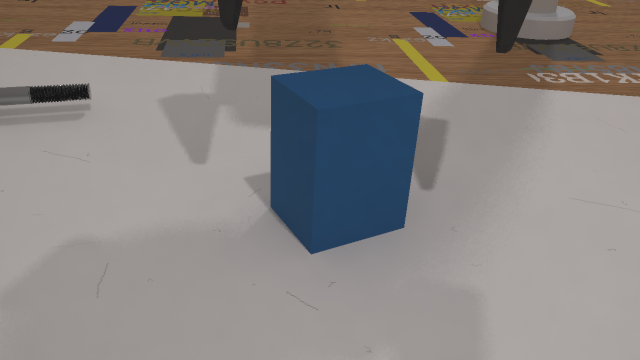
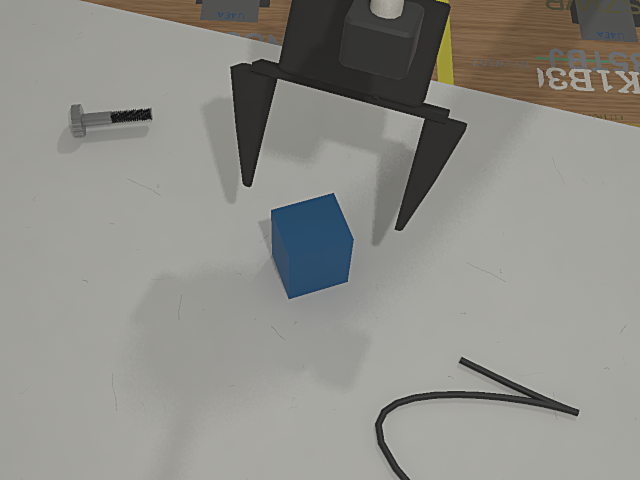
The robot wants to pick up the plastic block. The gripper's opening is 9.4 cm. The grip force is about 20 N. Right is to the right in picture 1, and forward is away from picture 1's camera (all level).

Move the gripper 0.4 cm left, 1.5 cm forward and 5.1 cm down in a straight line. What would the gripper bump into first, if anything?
Nothing
